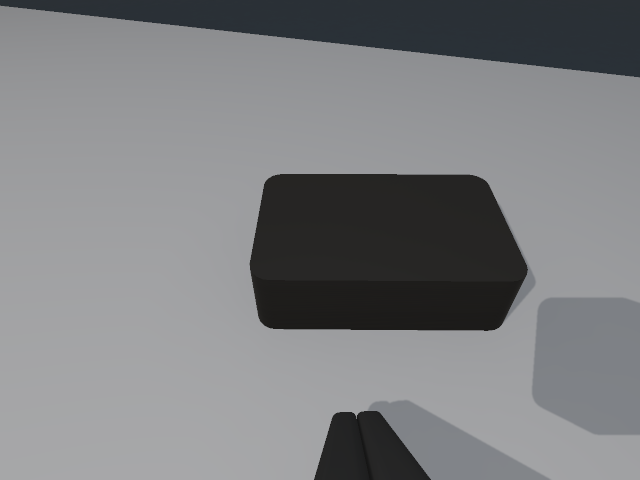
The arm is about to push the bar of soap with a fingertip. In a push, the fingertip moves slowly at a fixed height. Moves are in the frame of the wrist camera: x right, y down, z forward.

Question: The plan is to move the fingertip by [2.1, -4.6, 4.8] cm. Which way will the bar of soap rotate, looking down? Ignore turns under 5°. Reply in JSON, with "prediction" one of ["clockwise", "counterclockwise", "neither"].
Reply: {"prediction": "counterclockwise"}

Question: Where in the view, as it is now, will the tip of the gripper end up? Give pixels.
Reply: [404, 237]

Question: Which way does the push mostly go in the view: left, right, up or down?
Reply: up

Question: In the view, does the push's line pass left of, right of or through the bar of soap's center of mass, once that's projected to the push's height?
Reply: Right of it

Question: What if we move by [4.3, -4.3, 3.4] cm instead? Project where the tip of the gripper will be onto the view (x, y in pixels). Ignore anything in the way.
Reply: [481, 246]

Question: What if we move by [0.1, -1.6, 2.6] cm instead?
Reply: [352, 335]
